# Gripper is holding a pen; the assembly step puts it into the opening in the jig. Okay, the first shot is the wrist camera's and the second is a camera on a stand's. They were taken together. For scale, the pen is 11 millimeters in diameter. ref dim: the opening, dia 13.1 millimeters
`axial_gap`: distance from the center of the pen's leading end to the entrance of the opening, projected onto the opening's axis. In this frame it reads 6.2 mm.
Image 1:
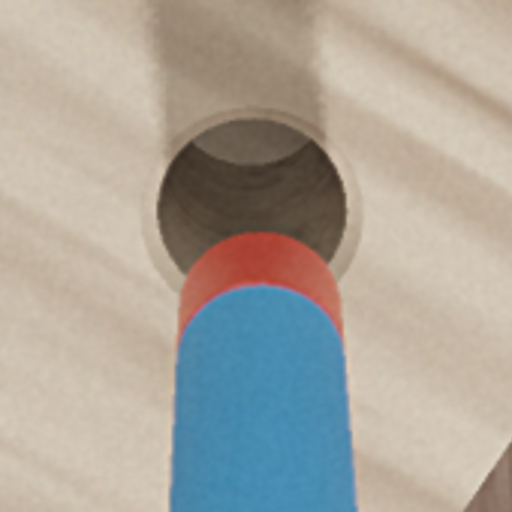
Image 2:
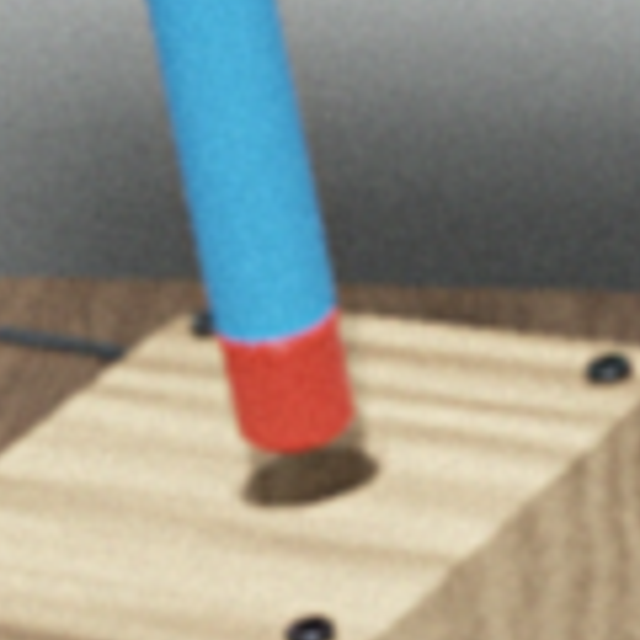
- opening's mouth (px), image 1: [251, 216]
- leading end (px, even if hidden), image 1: [259, 306]
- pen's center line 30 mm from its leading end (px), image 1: [262, 476]
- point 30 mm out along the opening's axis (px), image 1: [253, 371]
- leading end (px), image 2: [298, 429]
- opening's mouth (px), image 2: [307, 469]
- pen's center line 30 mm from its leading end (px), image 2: [235, 119]
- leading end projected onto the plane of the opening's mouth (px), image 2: [310, 490]
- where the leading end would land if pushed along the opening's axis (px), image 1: [259, 275]
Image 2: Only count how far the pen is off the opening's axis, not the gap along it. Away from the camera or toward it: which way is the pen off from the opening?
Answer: toward
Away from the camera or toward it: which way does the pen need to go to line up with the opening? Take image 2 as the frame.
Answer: away
